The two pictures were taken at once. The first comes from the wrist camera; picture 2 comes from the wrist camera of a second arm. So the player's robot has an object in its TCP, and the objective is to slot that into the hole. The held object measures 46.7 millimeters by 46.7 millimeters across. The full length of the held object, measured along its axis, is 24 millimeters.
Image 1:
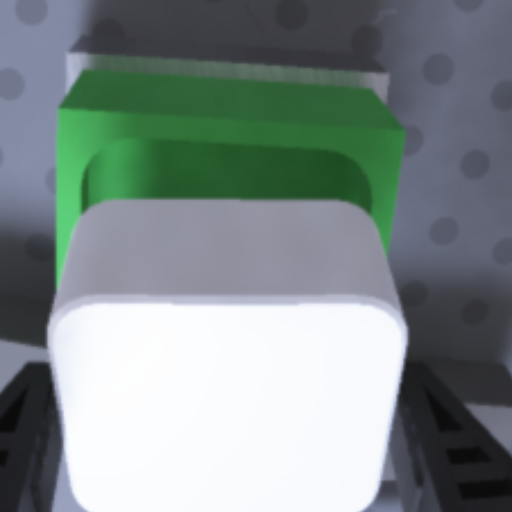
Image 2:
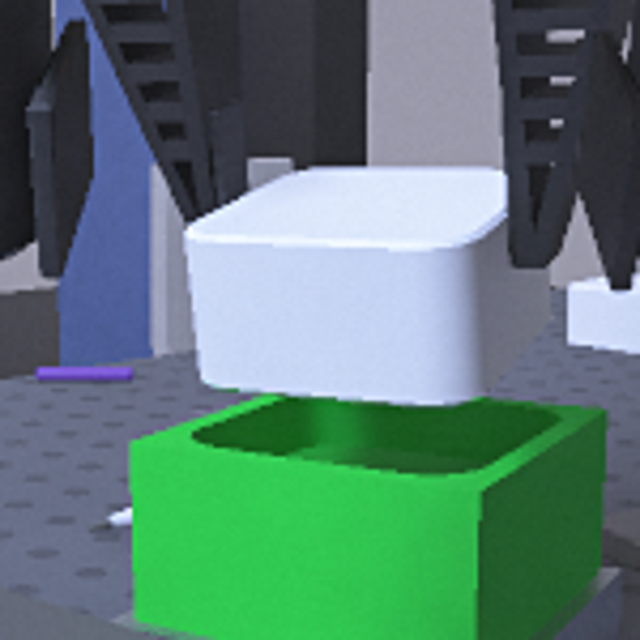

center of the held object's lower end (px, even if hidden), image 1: [224, 320]
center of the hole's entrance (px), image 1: [221, 278]
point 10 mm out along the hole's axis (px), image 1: [222, 305]
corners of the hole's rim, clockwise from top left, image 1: [81, 134], [379, 152], [342, 398], [80, 386]
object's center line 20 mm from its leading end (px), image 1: [226, 407]
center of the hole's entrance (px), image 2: [381, 426]
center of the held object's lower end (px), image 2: [381, 349]
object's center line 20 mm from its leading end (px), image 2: [372, 228]
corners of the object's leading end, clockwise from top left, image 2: [189, 388], [312, 300], [556, 313], [469, 411]
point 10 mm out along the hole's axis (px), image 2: [382, 365]
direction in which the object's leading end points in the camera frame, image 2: [0.08, 0.97, 0.23]
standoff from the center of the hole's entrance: 12.8 mm
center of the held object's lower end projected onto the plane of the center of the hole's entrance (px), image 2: [381, 428]
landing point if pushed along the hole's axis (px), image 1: [222, 283]

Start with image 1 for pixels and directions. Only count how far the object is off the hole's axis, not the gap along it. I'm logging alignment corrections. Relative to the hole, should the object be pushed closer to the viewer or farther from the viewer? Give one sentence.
It should be pushed closer to the viewer.

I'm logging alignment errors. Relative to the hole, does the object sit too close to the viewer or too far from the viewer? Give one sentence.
It sits too far from the viewer.

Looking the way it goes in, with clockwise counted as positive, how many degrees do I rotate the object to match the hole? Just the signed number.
+4

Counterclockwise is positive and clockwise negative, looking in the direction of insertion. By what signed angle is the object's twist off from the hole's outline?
+4°

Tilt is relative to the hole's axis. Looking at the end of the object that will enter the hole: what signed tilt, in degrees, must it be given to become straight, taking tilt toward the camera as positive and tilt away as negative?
-10°

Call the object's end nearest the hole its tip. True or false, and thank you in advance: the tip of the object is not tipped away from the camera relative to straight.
True

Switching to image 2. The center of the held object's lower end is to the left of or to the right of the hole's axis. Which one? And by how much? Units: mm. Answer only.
left, 0.1 mm
